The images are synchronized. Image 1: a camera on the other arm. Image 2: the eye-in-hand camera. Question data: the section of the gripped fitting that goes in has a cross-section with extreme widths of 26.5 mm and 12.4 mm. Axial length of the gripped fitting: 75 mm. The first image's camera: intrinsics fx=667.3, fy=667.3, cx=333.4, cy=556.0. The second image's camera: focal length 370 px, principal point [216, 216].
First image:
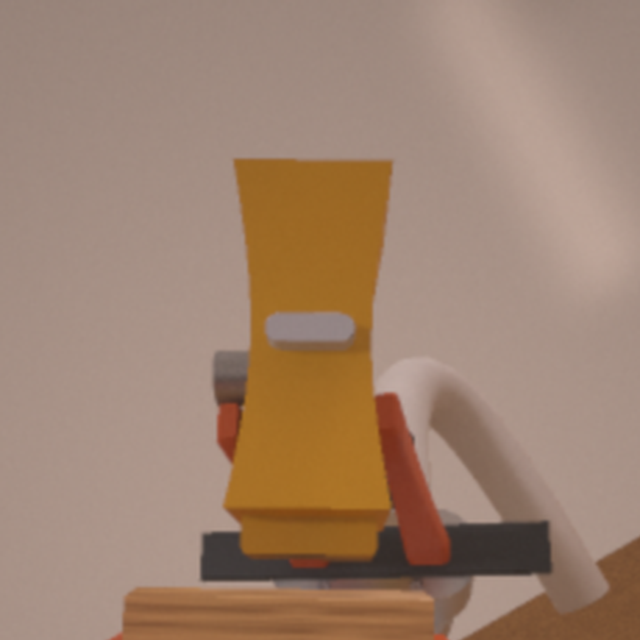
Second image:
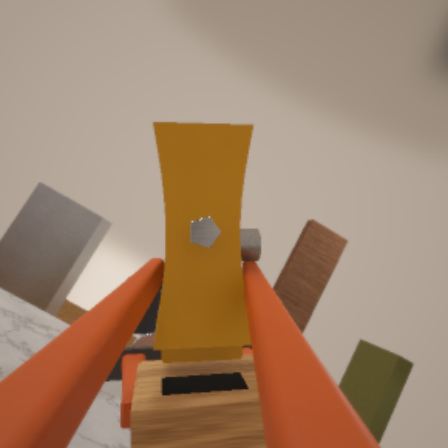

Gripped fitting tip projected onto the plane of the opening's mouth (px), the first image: [309, 593]
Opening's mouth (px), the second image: [203, 383]
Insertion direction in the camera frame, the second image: [0.00, 1.00, -0.01]

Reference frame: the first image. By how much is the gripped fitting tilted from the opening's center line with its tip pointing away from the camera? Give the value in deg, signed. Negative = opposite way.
0
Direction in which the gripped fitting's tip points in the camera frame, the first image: [-0.01, 1.00, -0.10]

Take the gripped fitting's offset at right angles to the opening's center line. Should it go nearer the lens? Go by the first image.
No

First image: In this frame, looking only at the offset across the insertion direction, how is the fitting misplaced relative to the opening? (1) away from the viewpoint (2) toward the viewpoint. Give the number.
2
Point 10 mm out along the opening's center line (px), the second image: [203, 352]
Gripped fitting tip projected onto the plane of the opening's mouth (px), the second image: [200, 376]
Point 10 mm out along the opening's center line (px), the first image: [309, 547]
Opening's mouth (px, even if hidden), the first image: [308, 594]
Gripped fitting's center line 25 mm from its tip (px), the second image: [200, 281]

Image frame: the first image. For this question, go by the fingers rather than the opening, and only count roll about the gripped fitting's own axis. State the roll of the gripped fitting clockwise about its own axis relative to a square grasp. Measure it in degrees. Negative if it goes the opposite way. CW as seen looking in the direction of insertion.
-9
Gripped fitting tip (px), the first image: [310, 557]
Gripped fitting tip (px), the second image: [200, 354]

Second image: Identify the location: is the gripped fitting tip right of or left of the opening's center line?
Left
